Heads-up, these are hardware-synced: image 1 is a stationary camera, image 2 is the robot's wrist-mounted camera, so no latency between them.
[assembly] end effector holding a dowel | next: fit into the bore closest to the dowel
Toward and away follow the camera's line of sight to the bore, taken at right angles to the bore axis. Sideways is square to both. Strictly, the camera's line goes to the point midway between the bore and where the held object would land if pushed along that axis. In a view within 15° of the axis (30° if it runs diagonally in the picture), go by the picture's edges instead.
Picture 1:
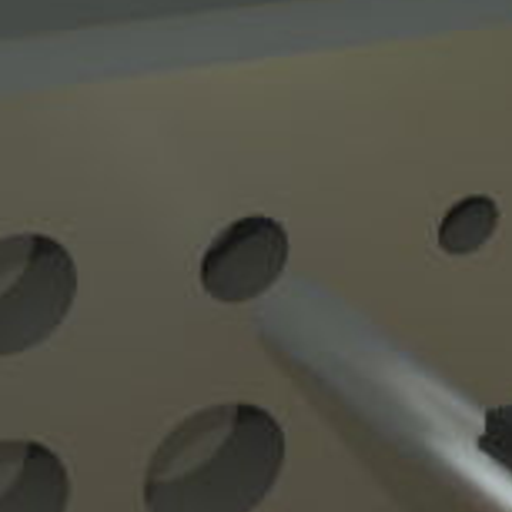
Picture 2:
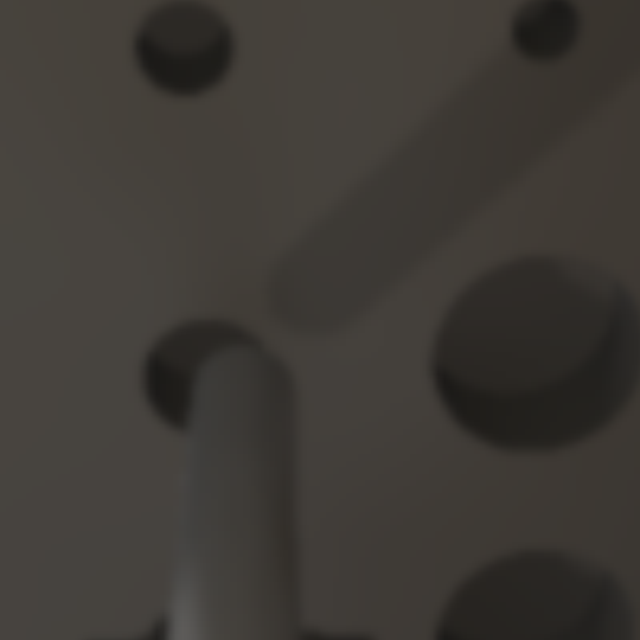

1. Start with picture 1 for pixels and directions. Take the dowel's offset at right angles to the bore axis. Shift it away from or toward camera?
Toward
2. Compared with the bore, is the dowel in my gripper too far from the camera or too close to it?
It's too far from the camera.
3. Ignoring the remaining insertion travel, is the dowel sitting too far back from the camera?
Yes.
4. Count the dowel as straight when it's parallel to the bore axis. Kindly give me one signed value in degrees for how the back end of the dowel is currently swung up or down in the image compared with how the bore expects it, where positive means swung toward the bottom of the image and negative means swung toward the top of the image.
-3°
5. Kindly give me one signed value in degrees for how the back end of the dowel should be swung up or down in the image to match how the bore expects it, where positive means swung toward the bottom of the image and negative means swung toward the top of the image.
+3°
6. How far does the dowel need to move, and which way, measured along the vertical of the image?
1.1 mm toward the top
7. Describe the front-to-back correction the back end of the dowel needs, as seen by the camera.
Leaning away from the camera
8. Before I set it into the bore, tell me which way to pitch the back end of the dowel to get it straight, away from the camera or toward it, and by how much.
Away from the camera by 2°
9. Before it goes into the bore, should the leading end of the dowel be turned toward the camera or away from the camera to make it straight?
toward
